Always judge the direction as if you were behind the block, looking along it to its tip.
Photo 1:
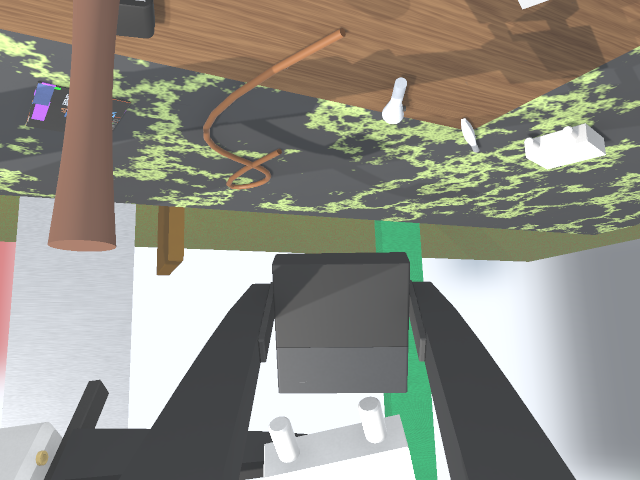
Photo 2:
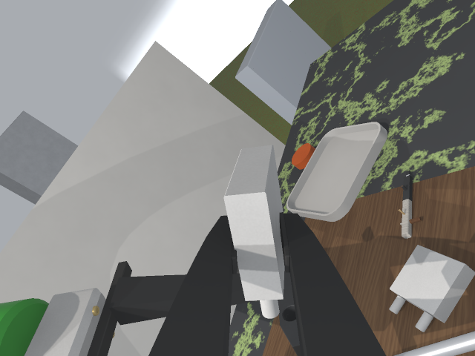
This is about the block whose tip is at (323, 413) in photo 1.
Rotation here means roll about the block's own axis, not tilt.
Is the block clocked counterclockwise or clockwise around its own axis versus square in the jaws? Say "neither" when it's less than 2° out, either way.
Clockwise
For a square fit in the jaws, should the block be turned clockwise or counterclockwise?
Counterclockwise
